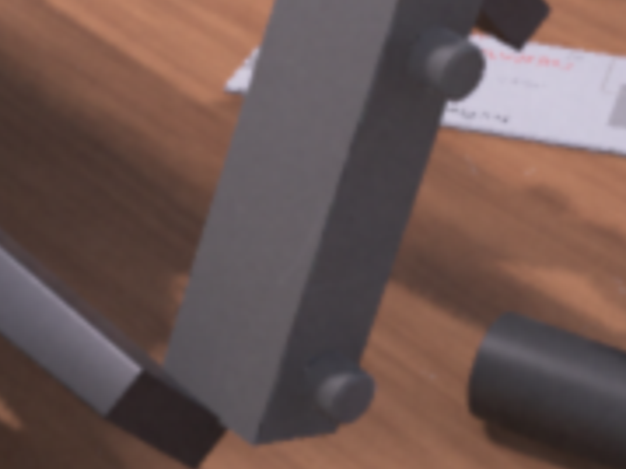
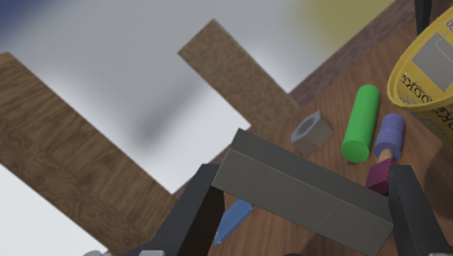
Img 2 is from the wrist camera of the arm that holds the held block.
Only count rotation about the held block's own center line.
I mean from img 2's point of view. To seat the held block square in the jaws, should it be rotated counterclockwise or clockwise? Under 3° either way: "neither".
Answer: counterclockwise

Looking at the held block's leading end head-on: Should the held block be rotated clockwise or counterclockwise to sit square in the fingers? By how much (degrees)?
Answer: 28° clockwise

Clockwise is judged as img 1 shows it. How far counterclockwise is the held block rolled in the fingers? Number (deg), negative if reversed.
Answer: 28
